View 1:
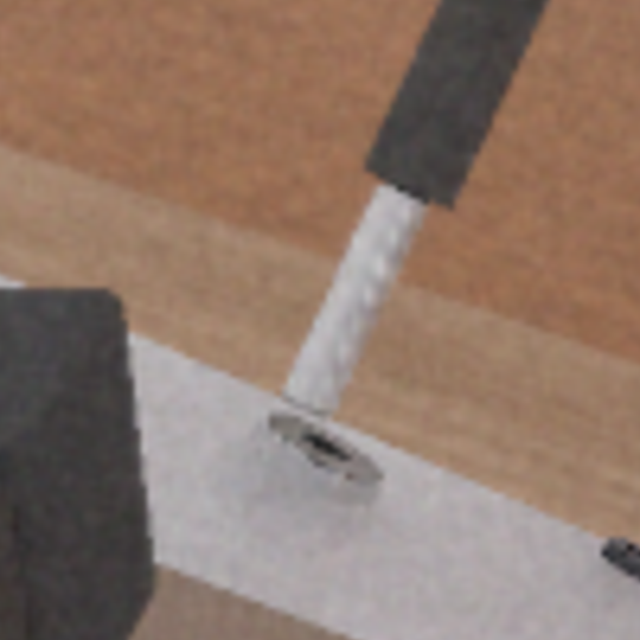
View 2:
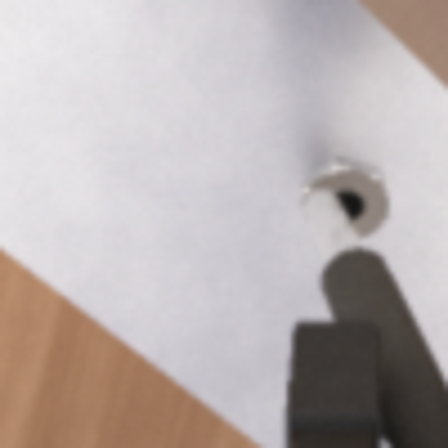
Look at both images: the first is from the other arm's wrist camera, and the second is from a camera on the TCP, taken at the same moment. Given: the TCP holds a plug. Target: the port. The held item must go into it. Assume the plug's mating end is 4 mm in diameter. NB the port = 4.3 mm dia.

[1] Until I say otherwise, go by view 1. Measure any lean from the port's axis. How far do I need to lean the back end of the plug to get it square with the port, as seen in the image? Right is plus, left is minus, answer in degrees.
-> 5°
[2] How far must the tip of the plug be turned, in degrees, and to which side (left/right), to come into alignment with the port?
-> 5 degrees, left
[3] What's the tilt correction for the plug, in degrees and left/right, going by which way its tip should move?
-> 5° left
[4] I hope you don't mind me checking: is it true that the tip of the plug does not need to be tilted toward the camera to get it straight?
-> Yes
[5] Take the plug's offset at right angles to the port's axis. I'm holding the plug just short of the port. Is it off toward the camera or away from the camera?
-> It's off toward the camera.
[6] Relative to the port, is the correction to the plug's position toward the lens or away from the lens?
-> Away from the lens
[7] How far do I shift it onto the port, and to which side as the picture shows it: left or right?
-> 2.6 mm to the right
